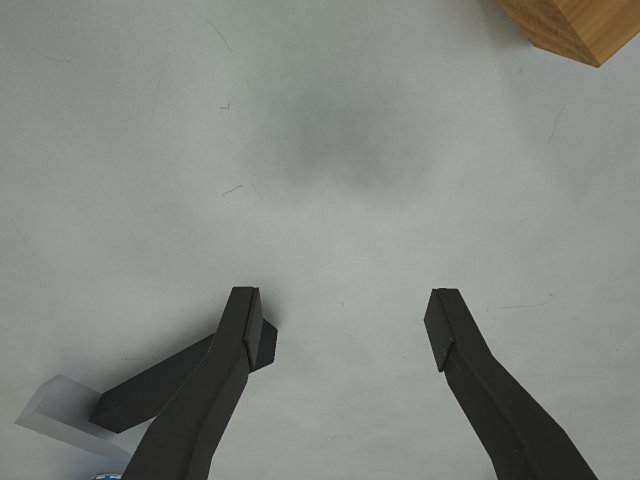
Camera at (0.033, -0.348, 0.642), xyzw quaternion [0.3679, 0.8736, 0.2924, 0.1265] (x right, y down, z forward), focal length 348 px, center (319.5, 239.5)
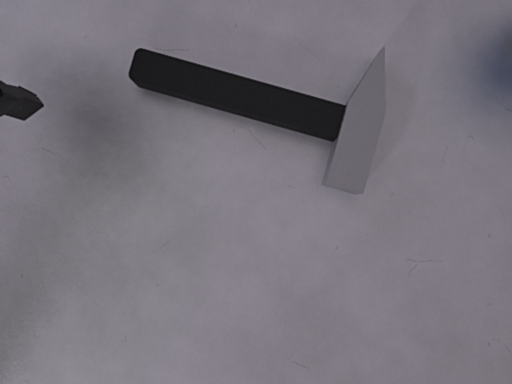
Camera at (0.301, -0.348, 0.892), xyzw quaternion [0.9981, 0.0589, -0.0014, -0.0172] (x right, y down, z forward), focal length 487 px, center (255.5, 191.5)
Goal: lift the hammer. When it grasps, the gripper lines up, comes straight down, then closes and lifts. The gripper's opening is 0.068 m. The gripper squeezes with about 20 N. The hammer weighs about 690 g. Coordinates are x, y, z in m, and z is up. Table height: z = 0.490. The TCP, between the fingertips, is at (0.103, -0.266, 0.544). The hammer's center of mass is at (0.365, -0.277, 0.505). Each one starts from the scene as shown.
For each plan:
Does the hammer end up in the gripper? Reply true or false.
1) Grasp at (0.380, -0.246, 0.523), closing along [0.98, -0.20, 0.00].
false
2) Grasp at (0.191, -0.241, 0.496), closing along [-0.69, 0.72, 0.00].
false
